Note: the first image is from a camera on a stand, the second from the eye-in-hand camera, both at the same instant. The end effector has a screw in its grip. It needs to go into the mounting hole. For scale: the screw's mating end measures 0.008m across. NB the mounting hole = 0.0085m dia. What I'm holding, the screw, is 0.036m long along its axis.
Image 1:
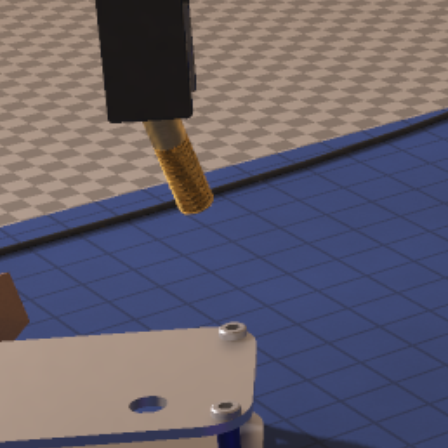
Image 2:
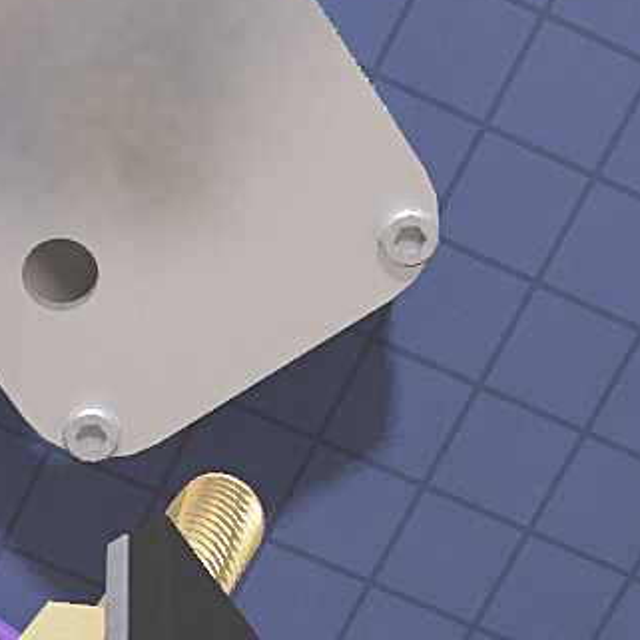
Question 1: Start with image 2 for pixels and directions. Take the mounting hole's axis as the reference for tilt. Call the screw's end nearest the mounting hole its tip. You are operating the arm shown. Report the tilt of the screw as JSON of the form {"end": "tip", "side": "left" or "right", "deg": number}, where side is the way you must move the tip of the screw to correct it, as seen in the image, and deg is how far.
{"end": "tip", "side": "left", "deg": 18.5}

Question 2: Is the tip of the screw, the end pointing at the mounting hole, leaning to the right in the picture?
Yes

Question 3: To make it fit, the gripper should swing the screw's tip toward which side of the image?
Left

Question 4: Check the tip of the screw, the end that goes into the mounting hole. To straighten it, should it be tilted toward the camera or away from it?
Toward the camera

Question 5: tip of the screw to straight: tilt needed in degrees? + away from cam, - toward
-4.0°

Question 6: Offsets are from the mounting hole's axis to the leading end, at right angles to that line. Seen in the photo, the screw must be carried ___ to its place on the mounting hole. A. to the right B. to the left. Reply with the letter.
B

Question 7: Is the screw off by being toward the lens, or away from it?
Away from the lens, 6 mm.

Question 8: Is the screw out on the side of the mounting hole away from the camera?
Yes
